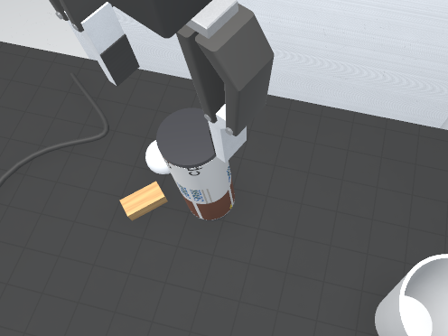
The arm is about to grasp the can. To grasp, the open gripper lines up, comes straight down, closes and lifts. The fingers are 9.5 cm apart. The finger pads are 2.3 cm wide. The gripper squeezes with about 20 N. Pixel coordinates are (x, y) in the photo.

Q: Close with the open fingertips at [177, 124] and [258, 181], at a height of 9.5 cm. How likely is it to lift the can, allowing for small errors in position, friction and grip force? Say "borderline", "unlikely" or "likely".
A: borderline
